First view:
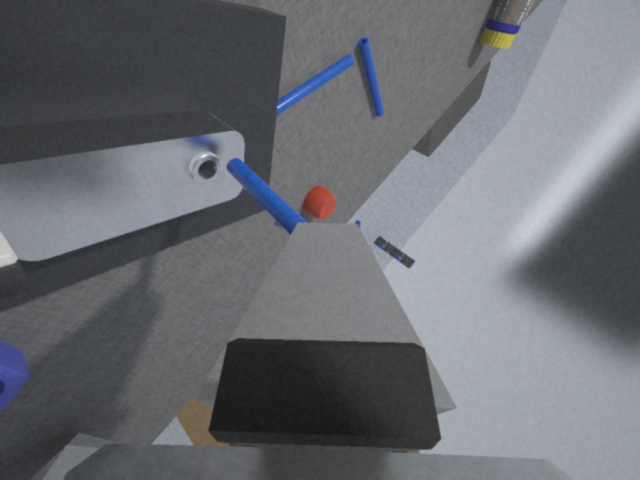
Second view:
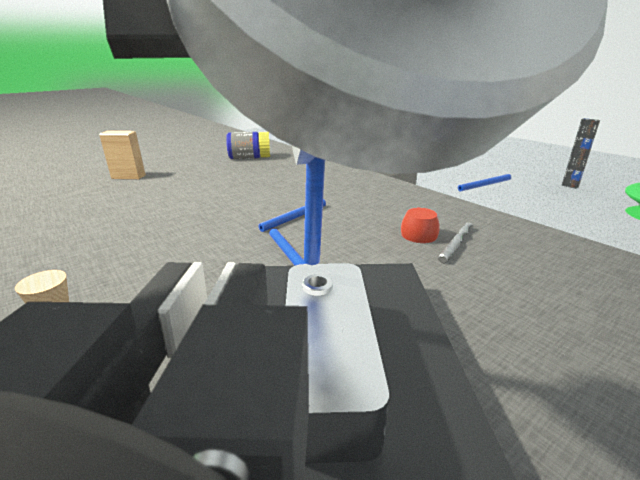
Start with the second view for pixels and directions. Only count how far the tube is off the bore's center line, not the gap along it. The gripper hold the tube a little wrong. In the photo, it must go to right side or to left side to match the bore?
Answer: Right side
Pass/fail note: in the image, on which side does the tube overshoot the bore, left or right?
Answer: Left
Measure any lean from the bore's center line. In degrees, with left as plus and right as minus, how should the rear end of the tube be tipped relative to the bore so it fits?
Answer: +3°
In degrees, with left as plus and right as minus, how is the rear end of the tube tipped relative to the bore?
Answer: -3°
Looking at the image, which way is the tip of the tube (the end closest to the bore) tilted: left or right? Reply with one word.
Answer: left
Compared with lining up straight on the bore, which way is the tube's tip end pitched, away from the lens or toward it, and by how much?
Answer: Away from the lens, 4°
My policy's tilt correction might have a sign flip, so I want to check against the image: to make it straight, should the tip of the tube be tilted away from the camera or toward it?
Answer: The tip should be tilted toward the camera.
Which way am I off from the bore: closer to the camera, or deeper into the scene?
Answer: Deeper into the scene.
